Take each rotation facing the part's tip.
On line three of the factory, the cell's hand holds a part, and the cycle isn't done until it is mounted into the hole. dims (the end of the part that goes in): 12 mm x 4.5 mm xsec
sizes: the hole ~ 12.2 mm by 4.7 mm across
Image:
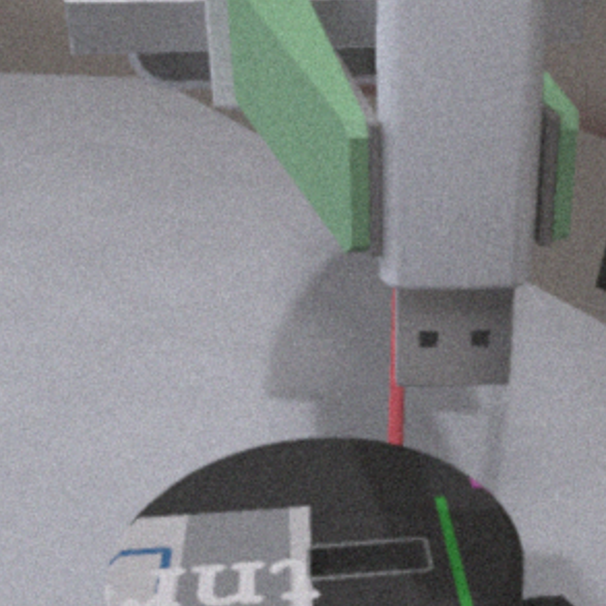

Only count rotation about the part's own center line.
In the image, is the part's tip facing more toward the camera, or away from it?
away
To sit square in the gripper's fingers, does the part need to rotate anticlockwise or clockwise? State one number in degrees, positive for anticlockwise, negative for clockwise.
-8
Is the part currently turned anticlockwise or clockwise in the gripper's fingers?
anticlockwise
